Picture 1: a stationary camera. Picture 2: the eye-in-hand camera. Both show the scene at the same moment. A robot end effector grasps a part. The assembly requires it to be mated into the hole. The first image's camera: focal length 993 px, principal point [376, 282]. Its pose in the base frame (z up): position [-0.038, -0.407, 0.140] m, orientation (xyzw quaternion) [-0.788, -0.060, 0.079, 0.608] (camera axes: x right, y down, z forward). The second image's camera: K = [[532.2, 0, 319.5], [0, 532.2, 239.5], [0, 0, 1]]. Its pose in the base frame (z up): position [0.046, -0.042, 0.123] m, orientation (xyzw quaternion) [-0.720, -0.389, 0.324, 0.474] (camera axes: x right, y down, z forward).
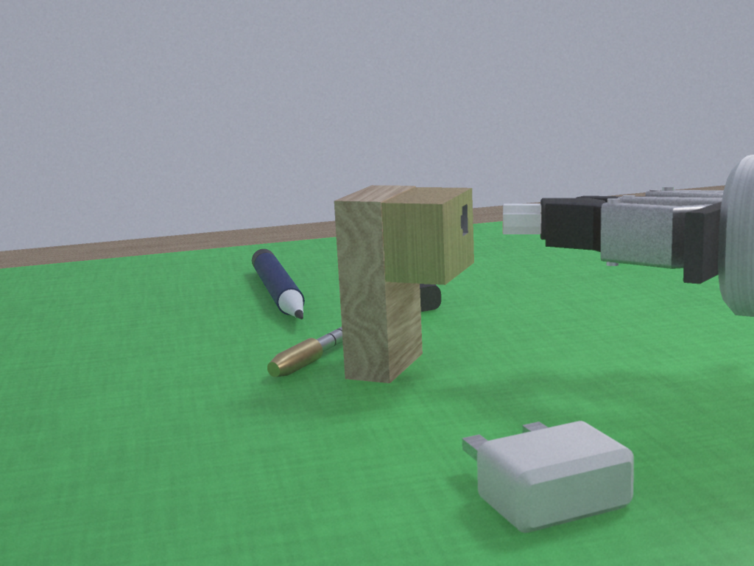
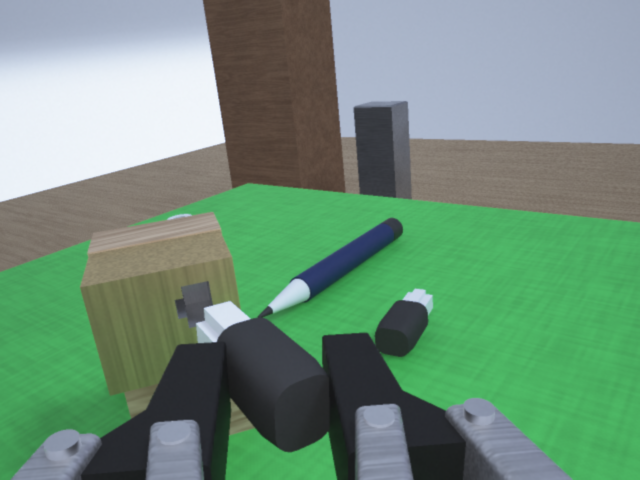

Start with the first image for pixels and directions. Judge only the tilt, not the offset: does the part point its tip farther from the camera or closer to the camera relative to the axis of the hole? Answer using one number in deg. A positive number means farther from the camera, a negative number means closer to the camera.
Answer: -15

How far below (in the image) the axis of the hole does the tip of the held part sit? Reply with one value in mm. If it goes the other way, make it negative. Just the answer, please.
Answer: -1

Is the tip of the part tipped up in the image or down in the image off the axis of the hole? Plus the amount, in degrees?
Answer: 1 degree down

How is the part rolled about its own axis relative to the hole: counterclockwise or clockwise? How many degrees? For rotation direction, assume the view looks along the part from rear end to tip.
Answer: 5 degrees clockwise

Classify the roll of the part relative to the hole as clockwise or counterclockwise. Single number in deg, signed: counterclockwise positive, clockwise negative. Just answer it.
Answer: -5

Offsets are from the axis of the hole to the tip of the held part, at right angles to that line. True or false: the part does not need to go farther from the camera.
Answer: True

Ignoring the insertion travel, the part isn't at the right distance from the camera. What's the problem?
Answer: It's too far from the camera.
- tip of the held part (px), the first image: [502, 218]
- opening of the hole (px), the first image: [465, 219]
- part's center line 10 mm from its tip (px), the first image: [527, 218]
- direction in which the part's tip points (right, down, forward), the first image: [-0.99, -0.01, 0.13]
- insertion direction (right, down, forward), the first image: [-0.92, -0.05, 0.39]
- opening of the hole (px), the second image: [198, 304]
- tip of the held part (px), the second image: [218, 326]
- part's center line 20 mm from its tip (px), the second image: [255, 363]
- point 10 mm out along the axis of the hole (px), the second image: [202, 321]
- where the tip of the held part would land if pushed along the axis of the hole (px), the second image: [211, 301]
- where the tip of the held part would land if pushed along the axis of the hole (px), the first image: [467, 217]
